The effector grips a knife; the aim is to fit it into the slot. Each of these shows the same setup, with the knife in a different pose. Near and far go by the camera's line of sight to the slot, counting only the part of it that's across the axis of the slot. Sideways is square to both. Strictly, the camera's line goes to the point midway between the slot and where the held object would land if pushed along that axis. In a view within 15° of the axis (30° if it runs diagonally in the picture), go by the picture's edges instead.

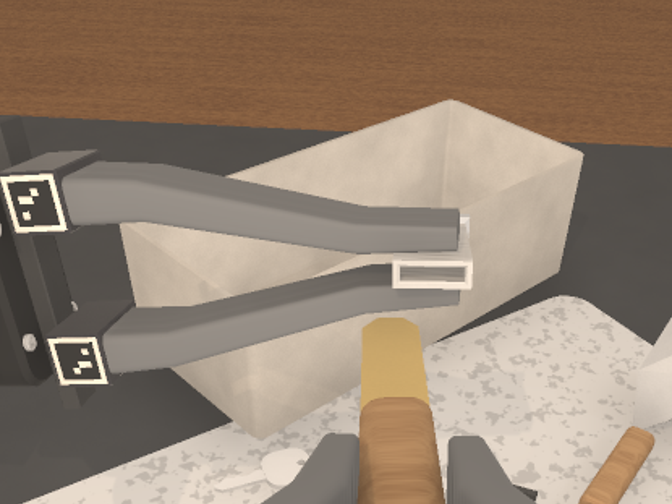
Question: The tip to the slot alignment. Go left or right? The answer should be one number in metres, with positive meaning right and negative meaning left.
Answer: 0.011
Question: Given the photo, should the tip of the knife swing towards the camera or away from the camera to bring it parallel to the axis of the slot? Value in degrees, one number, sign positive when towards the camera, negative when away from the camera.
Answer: 1
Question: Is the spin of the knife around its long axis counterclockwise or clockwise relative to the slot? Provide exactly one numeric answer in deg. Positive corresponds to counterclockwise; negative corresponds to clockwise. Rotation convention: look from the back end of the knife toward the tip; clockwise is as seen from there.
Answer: 2
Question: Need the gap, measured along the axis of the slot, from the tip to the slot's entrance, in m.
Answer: 0.000

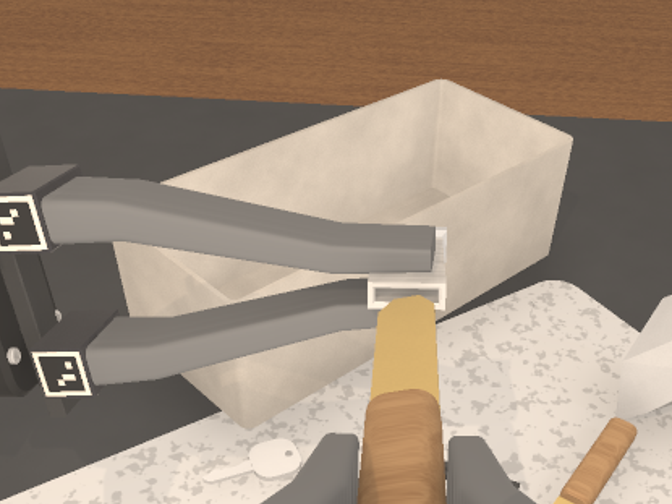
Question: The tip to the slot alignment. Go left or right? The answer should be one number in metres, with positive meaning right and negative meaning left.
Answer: 0.000
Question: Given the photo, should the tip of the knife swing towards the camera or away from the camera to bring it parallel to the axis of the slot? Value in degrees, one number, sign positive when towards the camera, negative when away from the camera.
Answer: 0
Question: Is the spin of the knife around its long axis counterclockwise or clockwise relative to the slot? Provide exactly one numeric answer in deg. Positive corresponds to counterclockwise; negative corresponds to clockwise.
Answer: 12
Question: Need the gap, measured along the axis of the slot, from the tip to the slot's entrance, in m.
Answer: 0.001

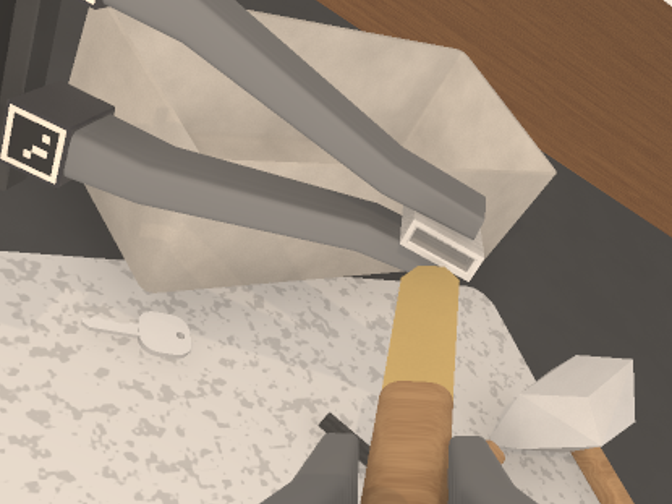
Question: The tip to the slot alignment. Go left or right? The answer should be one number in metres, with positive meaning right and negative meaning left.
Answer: 0.003
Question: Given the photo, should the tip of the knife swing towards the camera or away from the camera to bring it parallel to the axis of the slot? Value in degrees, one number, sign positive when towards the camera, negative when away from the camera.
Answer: -4
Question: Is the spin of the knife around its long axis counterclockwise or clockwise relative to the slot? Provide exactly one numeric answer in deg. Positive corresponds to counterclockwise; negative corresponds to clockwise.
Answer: 29
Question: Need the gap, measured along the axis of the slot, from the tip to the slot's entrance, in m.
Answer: 0.000

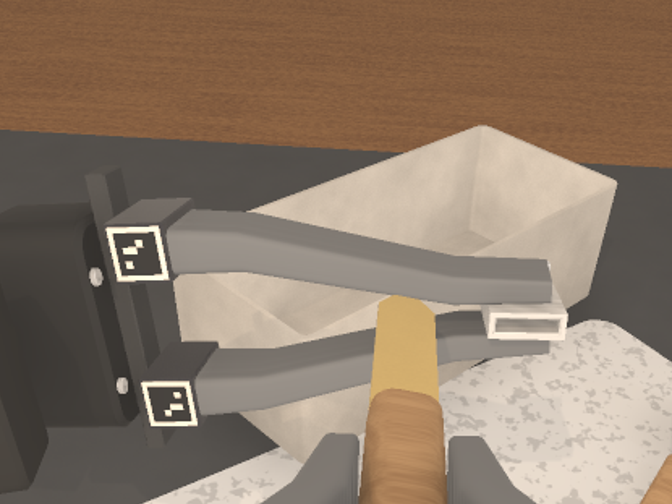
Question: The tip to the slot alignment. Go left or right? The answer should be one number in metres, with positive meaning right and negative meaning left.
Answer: 0.031
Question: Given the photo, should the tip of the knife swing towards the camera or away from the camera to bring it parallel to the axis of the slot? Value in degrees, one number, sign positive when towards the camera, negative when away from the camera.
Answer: -3
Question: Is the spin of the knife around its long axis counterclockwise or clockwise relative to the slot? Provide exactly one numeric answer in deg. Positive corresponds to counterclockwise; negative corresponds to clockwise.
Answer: -11
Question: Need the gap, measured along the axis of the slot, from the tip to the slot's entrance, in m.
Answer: 0.000

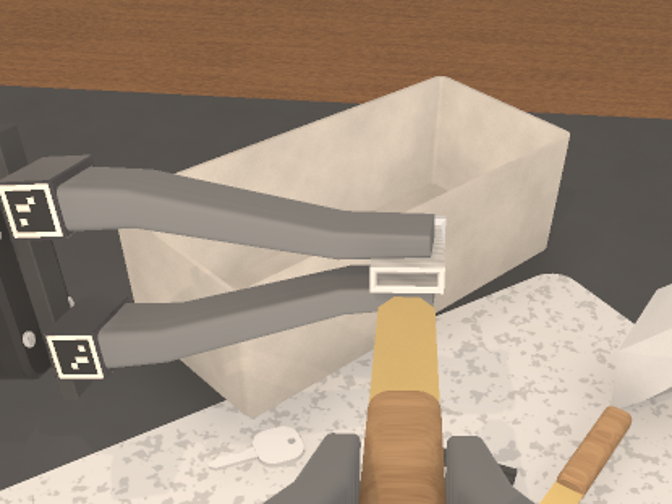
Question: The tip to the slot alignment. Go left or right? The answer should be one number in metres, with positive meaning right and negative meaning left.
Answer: 0.000
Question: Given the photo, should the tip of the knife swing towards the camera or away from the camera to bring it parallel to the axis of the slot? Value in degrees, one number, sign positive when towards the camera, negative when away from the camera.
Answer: 0
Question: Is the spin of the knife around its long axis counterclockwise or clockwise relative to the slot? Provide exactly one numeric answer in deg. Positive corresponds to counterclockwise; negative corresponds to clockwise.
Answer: 0
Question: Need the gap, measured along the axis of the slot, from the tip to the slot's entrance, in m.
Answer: 0.013

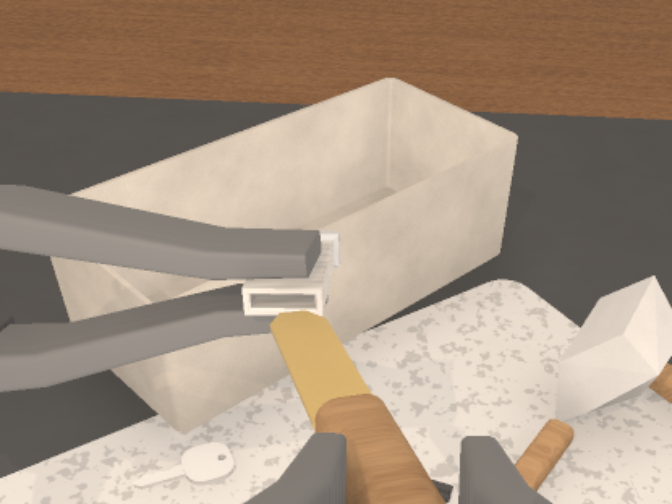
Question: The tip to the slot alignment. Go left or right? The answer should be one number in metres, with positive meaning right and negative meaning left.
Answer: -0.003
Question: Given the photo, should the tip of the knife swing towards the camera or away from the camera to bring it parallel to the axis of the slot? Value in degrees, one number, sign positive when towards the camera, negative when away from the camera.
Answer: 8
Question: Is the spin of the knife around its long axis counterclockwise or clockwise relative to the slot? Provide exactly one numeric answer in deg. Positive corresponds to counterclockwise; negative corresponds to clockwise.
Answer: 0
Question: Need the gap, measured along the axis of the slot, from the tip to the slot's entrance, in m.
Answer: 0.001

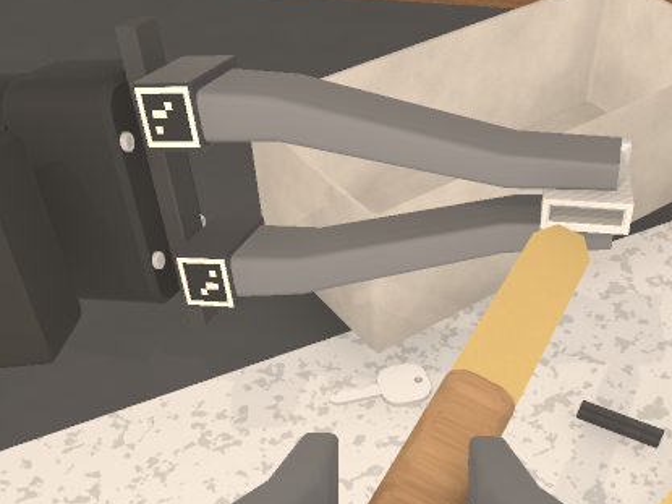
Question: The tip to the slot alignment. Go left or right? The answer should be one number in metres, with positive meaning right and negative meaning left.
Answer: 0.004
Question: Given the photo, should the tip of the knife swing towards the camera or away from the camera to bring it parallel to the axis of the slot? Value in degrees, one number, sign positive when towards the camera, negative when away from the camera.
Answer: -7
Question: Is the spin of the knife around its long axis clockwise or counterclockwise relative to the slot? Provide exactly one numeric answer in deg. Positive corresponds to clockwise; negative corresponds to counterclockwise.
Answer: 17
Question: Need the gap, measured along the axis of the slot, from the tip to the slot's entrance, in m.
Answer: 0.002

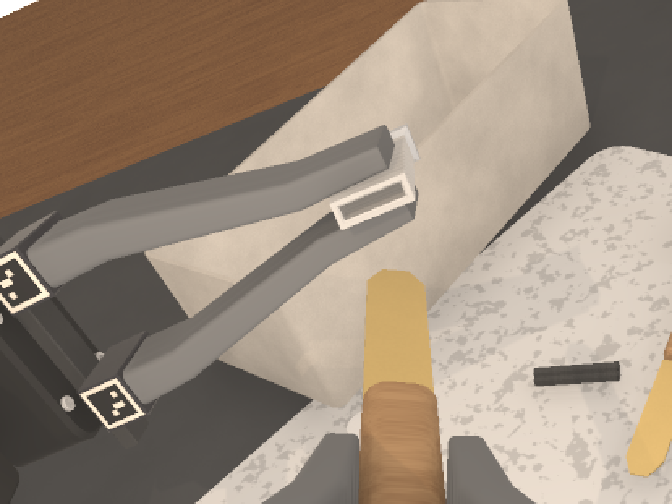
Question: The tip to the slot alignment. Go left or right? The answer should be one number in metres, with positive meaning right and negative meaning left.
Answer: -0.007
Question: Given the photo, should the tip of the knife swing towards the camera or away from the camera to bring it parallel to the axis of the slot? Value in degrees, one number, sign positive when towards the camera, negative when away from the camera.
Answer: -3
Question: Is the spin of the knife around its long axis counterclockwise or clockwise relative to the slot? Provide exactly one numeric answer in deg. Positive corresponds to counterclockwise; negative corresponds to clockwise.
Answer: -28
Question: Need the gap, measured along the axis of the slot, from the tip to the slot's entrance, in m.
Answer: 0.008
